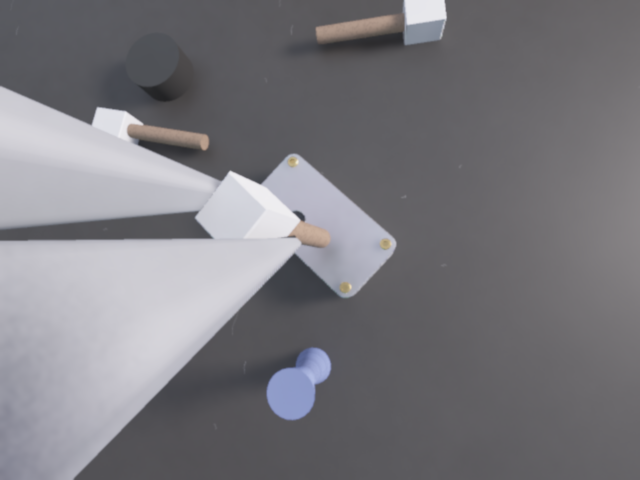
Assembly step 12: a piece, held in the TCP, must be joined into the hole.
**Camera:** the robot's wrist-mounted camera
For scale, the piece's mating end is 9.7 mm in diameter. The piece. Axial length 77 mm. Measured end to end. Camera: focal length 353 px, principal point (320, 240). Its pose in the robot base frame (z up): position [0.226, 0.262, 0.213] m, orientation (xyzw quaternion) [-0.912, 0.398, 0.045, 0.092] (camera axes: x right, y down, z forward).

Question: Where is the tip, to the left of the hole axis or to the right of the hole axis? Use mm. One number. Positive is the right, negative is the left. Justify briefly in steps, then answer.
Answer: Tip at (321, 238), hole at (296, 219)
Gap along the axis ≈ 20.2 mm
Pushed straight in, it lands at (326, 243)
Its miss has a component of 30.8 px to the right
Scale that way ≈ 1.78 px/mm
Offset = 30.8 / 1.78 = 17.3 mm
So: +17.3
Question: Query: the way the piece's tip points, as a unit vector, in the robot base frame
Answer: [0.16, -0.12, -0.98]
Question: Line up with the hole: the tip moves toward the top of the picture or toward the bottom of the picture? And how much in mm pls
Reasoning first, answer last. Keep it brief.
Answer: Tip at (321, 238), hole at (296, 219)
Gap along the axis ≈ 20.2 mm
Pushed straight in, it lands at (326, 243)
Its miss has a component of 24.4 px toward the bottom of the picture
Scale that way ≈ 1.79 px/mm
Offset = 24.4 / 1.79 = 13.6 mm
So: 13.6 mm up
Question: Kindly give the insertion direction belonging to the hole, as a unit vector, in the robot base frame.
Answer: [0.00, 0.00, -1.00]
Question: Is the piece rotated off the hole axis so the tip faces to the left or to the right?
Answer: right
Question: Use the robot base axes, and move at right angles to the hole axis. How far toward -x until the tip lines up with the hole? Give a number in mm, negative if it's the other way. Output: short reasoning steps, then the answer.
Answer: Move to the right ≈ -17.3 mm, along [0.69, -0.73, 0.00]
Move toward the bottom of the picture ≈ -13.7 mm, along [-0.73, -0.69, 0.00]
x: -17.3 × 0.69 + -13.7 × -0.73 = -1.9 mm
So: +1.9
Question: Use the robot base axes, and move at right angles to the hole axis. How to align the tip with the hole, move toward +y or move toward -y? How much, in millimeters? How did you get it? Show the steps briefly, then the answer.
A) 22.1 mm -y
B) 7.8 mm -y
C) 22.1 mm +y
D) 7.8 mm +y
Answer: Move to the right ≈ -17.3 mm, along [0.69, -0.73, 0.00]
Move toward the bottom of the picture ≈ -13.7 mm, along [-0.73, -0.69, 0.00]
y: -17.3 × -0.73 + -13.7 × -0.69 = 22.1 mm
So: C
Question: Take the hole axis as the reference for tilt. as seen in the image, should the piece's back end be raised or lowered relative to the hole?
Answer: it should be raised.
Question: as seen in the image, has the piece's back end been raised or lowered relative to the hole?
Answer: it's been lowered.
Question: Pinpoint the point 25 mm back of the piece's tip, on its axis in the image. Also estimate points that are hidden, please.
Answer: (300, 232)
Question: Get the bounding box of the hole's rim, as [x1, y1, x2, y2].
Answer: [286, 210, 305, 229]
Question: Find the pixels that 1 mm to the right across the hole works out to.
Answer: 1.7
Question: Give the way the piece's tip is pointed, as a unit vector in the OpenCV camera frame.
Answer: [0.35, 0.09, 0.93]
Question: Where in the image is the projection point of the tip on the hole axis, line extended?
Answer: (287, 212)
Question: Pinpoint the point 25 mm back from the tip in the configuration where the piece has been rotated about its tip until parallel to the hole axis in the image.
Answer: (312, 230)
